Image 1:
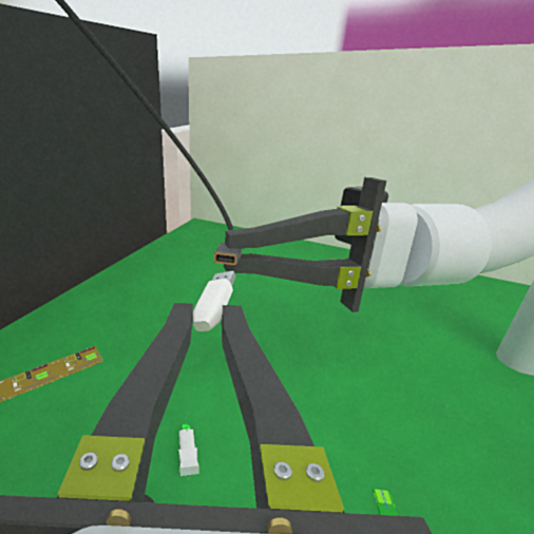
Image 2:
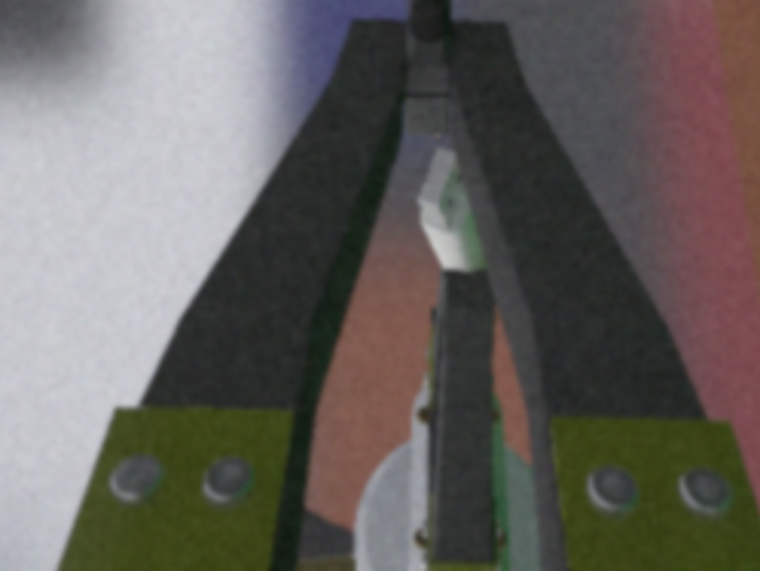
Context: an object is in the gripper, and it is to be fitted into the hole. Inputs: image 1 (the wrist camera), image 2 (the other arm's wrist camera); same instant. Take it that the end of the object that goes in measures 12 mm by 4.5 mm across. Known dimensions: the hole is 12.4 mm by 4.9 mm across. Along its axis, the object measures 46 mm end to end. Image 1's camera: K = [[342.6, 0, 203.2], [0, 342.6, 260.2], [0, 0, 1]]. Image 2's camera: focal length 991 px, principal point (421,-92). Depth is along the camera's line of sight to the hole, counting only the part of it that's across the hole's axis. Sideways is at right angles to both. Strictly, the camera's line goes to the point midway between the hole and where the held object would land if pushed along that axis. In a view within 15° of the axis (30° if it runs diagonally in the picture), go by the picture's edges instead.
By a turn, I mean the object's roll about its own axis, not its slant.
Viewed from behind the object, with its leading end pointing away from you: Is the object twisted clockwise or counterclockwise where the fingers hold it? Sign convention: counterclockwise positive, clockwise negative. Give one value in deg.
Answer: 23.4
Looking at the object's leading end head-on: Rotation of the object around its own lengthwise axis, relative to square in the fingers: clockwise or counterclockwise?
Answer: clockwise
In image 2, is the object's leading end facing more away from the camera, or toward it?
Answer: toward
